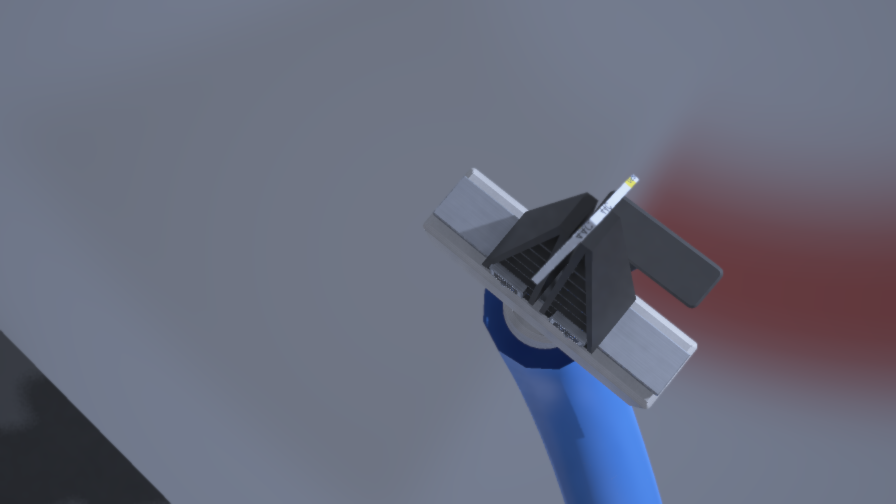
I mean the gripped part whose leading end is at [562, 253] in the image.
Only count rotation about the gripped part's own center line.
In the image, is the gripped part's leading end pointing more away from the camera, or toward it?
toward
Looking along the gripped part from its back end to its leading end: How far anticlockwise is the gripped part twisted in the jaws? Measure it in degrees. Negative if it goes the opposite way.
6
